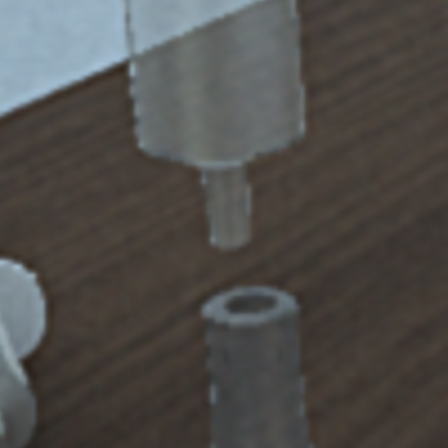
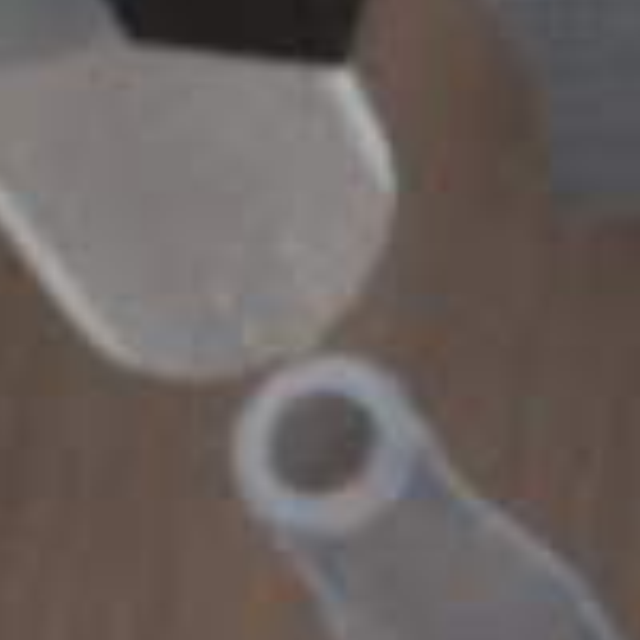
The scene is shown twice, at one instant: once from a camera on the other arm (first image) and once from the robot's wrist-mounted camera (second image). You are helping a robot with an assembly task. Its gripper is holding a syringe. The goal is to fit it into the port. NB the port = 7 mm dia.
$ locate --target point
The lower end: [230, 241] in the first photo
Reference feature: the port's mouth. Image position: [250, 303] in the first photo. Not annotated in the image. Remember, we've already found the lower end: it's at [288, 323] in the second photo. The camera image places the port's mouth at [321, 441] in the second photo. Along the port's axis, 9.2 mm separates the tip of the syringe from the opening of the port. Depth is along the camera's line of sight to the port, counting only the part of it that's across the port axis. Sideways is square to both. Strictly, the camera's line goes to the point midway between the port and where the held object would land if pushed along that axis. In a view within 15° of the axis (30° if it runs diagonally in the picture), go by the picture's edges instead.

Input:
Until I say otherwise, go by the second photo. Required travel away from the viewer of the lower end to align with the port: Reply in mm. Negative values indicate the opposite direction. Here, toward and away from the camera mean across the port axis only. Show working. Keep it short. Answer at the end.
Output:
The second photo: lower end at [288, 323], port at [321, 441]
The first photo: lower end at [230, 241], port at [250, 303]
Let g be the gap along the axis, d the offset away from the second photo's camera, and s the offset to the right in the second photo
s ≈ 2.4 mm
In the second photo it looks 6.6 mm out along the axis: 0.5 g + 0.87 d - 0.01 s = 6.6
In the first photo it looks 7.6 mm out along the axis: 0.93 g - 0.36 d - 0.07 s = 7.6
Solving: g = 9.2 mm, d = 2.3 mm
=> -2.3
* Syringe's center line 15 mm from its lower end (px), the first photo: [219, 119]
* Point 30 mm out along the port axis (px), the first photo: [233, 62]
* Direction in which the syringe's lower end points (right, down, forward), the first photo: [0.07, 0.83, 0.55]
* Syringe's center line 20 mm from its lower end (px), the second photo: [179, 147]
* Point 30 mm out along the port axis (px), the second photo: [153, 196]
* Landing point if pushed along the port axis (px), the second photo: [334, 392]
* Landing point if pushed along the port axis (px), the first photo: [235, 312]
